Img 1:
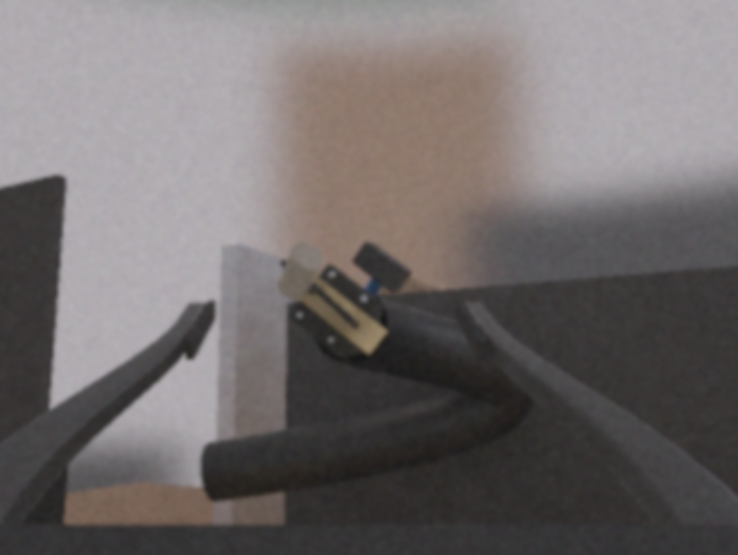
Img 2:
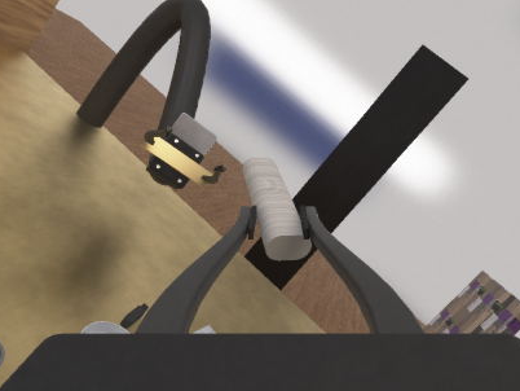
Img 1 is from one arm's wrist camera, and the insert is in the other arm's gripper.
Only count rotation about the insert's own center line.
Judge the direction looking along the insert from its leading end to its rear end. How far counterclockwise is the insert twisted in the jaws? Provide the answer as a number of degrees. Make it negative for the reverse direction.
8.8
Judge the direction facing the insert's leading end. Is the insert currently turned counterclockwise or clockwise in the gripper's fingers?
Counterclockwise
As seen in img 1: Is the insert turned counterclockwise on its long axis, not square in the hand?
Yes
